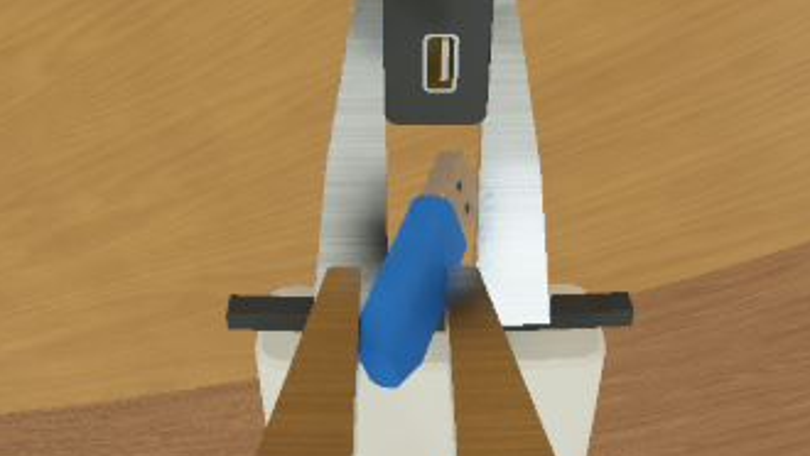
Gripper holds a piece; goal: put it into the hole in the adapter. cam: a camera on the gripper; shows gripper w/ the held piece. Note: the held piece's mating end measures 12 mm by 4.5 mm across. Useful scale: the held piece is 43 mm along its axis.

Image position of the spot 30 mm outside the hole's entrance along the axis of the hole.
[445, 167]
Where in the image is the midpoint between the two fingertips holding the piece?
[403, 277]
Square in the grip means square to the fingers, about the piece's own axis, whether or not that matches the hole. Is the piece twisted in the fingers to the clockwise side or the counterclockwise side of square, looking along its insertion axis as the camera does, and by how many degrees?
the counterclockwise side, 17 degrees
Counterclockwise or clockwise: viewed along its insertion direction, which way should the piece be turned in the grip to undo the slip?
It should be turned clockwise in the grip.
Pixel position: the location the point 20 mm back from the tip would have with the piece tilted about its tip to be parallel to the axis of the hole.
[465, 260]
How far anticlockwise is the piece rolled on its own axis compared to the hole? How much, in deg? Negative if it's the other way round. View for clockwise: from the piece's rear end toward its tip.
17
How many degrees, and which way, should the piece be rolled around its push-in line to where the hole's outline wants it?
17° clockwise.
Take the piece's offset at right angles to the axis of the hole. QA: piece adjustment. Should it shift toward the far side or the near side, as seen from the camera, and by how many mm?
Near side, 3 mm
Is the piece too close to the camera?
No.
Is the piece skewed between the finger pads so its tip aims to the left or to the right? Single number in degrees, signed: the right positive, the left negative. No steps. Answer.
19
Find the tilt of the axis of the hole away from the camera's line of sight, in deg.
37
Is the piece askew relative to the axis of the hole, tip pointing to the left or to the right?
right
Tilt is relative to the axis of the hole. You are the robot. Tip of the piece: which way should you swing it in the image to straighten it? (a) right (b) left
b
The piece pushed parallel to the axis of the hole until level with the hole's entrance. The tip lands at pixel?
[453, 74]
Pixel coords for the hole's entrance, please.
[440, 63]
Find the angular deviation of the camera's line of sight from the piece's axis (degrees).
47
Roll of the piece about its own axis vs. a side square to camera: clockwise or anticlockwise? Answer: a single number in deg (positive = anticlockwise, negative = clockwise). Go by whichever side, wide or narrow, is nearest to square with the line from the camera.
31
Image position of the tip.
[460, 175]
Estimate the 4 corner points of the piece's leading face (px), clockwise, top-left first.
[439, 149], [463, 149], [480, 199], [457, 199]
